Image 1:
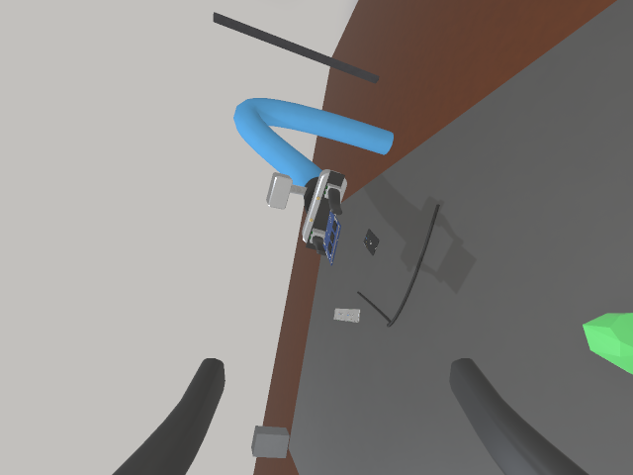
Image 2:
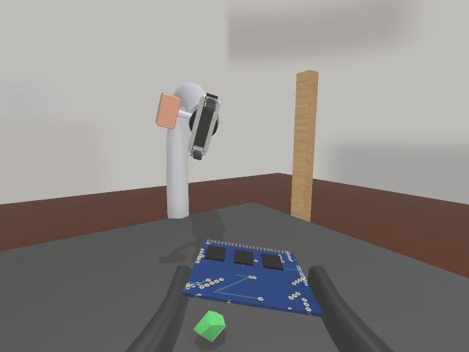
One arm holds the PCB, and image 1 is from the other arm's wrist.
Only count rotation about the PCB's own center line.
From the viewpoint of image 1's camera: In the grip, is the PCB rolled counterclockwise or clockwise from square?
counterclockwise
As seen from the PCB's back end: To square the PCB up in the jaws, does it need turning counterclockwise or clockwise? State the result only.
counterclockwise
